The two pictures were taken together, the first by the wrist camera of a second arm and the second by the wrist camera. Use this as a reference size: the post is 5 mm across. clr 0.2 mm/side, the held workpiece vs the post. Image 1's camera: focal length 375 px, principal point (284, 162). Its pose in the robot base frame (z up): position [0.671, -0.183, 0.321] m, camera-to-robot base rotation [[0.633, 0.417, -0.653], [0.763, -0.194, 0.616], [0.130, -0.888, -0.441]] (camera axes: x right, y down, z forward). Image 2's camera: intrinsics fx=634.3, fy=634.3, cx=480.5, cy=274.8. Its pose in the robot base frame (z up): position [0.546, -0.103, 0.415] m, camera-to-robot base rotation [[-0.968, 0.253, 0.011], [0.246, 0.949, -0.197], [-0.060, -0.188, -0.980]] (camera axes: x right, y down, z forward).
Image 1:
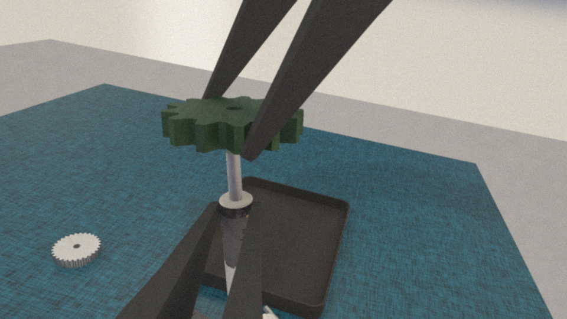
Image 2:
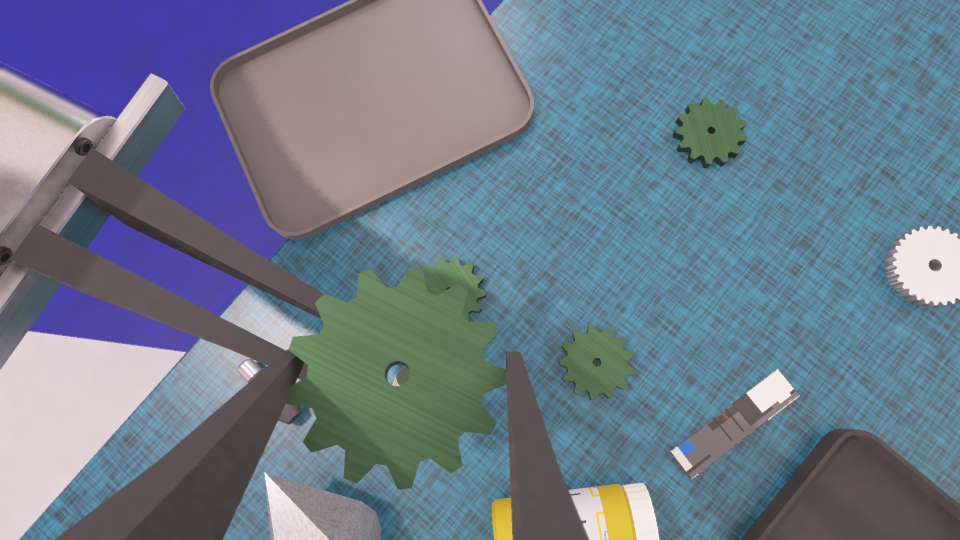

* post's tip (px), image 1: (232, 151)
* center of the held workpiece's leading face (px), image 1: (234, 132)
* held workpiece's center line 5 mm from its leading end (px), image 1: (234, 118)
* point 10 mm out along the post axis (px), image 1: (230, 125)
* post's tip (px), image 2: (407, 377)
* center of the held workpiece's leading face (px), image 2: (399, 376)
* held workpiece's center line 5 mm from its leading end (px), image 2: (398, 374)
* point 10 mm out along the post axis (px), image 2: (401, 371)
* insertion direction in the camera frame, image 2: [0.00, 0.30, 0.95]
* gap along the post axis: 7 mm
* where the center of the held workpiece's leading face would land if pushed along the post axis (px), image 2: (403, 381)
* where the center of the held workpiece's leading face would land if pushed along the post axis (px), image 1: (235, 152)

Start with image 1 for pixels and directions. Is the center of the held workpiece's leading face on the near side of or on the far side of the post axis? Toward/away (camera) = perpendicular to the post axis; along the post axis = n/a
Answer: near side

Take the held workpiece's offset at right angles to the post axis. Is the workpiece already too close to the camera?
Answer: Yes

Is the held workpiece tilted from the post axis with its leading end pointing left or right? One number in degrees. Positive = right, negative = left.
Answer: -3

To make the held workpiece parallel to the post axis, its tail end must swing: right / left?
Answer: left

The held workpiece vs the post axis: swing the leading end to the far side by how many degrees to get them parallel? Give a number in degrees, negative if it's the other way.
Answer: 6

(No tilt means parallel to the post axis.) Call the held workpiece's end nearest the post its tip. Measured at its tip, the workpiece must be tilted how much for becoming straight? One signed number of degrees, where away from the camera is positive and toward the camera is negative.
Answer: +6°
